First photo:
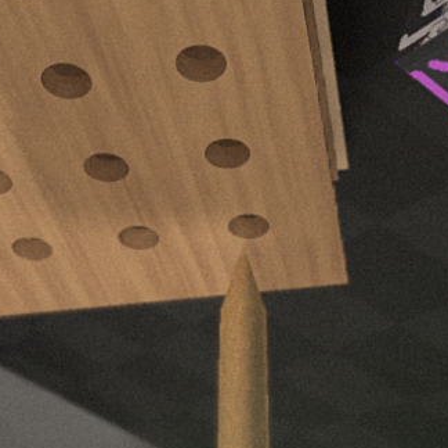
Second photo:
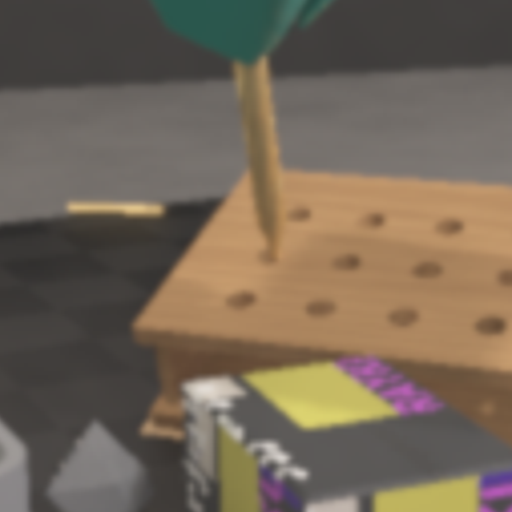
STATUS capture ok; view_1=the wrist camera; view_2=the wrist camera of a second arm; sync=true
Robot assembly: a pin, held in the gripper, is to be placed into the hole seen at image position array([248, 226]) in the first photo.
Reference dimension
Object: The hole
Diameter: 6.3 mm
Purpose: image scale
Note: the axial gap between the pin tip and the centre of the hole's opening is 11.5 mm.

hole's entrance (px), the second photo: (241, 299)
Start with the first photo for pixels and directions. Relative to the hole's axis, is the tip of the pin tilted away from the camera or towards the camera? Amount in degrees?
0°
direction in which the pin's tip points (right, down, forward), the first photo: [0.00, -0.76, 0.65]
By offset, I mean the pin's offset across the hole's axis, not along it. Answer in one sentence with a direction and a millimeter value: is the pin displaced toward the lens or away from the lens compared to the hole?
It is displaced 9.5 mm toward the lens.
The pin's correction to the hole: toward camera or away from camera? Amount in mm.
Away from camera, 9.5 mm.
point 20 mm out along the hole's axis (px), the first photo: (249, 346)
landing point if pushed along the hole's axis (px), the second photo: (283, 306)
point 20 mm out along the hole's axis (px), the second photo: (228, 215)
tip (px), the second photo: (276, 258)
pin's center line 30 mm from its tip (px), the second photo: (258, 122)
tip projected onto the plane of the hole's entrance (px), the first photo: (243, 187)
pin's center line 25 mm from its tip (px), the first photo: (243, 435)
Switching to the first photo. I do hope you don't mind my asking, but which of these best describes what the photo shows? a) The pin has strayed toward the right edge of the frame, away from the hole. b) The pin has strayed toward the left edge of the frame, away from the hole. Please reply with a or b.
b
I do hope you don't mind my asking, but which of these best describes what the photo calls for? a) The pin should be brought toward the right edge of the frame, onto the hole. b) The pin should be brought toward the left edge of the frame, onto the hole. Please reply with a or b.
a
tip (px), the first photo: (243, 255)
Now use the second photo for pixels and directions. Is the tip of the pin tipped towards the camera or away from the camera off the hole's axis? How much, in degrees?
0°
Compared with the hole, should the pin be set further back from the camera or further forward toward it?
Further back
